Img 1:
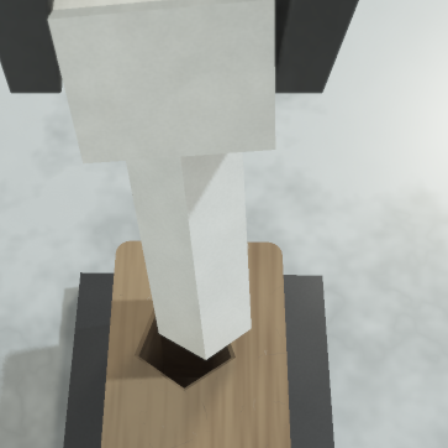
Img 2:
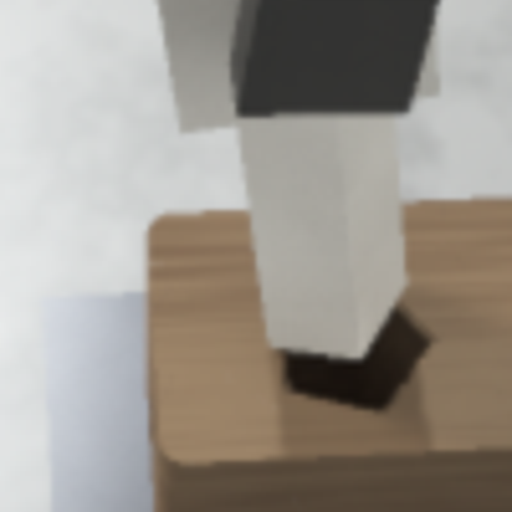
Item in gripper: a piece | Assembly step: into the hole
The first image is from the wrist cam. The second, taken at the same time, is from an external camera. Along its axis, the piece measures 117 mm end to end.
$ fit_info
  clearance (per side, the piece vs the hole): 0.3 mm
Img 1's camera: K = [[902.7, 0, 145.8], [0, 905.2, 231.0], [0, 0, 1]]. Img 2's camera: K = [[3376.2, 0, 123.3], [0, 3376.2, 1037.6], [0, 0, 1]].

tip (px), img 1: [204, 319]
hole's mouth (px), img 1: [185, 341]
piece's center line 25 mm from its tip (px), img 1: [197, 263]
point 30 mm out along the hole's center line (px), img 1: [182, 288]
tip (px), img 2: [327, 297]
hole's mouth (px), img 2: [351, 344]
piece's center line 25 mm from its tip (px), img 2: [318, 217]
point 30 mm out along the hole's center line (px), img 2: [361, 238]
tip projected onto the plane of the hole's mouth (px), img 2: [325, 318]
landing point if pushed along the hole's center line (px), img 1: [204, 329]
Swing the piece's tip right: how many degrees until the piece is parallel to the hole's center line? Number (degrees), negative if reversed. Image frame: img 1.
-4
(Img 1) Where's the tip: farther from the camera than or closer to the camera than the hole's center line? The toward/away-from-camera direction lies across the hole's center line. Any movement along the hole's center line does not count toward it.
farther
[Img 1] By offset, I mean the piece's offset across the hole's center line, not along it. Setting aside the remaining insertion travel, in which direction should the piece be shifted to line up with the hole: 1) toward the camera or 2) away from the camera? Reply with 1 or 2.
1
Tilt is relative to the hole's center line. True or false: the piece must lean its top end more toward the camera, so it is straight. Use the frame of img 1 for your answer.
True
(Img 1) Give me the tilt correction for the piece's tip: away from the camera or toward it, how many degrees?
Away from the camera, 6°
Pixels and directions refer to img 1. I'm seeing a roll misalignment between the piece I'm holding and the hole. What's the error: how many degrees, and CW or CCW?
2° CCW
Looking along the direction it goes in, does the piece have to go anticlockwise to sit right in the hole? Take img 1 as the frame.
No
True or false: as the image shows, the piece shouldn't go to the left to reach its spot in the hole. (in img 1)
False
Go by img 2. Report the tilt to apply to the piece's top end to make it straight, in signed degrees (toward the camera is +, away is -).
-5°
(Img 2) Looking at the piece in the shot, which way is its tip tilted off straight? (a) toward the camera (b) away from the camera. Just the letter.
b
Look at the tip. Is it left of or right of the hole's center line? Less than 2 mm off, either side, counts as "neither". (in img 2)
left
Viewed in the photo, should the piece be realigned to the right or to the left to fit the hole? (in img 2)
Right
